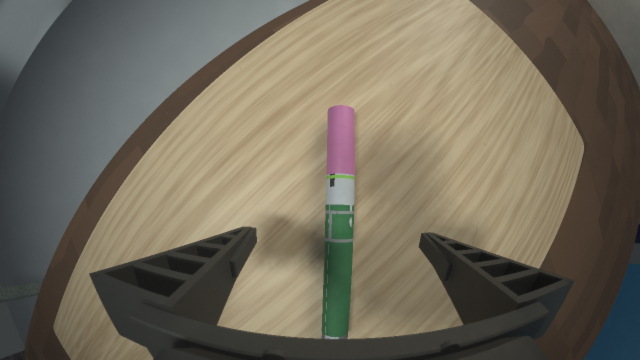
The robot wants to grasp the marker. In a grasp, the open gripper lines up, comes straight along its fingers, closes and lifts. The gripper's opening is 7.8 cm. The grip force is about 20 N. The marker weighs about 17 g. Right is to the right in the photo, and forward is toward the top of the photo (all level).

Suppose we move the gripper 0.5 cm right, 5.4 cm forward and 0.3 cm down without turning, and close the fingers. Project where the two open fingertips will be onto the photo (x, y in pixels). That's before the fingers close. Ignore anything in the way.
[272, 124] and [421, 133]

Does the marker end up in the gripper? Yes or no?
No

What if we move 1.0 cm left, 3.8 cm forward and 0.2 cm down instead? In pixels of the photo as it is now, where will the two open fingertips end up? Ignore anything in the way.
[240, 156] and [398, 163]

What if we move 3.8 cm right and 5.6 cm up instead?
[360, 263] and [564, 241]

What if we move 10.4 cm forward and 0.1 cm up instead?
[268, 45] and [402, 53]

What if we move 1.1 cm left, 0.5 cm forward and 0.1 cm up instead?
[234, 223] and [399, 231]

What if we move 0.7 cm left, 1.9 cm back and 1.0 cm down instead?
[249, 267] and [398, 273]

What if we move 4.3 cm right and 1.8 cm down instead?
[345, 232] and [468, 230]
